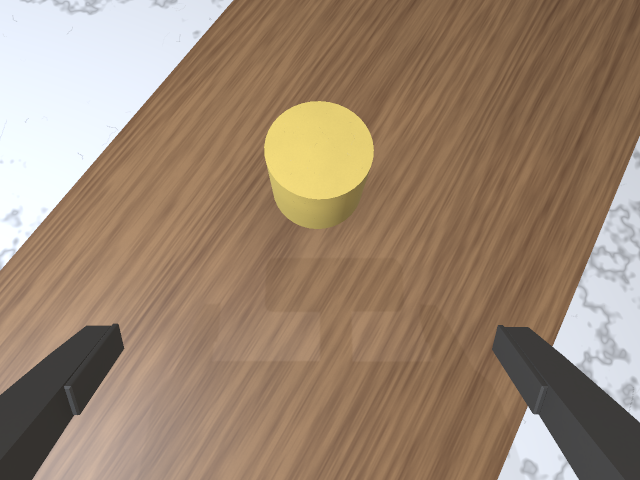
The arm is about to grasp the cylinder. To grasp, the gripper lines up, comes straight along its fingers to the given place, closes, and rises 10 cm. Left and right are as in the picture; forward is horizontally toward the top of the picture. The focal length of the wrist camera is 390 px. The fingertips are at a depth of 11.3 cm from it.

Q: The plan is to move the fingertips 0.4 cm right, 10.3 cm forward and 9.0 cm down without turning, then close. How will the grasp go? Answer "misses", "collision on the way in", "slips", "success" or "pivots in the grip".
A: success

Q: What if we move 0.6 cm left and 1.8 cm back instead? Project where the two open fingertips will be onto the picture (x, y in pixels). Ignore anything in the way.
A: (91, 401) and (481, 401)

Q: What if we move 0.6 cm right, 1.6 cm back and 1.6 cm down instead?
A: (157, 389) and (495, 389)

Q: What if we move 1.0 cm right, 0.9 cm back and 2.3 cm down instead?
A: (180, 366) and (496, 366)

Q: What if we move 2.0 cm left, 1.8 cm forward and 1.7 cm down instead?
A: (92, 283) and (407, 285)
